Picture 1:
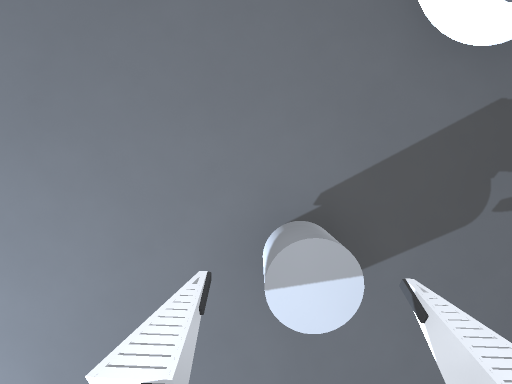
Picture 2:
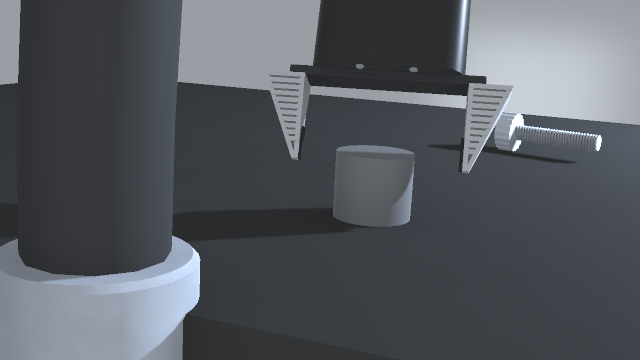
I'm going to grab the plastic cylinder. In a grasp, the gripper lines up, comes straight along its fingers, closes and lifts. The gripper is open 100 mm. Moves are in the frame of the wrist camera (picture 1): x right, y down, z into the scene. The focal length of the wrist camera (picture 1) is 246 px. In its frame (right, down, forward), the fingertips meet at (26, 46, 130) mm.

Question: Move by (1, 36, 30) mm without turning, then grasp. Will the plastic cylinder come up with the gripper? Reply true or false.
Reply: false

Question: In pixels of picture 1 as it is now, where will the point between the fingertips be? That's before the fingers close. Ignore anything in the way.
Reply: (298, 316)

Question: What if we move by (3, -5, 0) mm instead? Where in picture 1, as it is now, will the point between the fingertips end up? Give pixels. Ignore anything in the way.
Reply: (312, 269)

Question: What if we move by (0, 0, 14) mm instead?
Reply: (300, 270)

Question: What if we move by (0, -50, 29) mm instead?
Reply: (296, 186)

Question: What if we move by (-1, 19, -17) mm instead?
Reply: (309, 332)
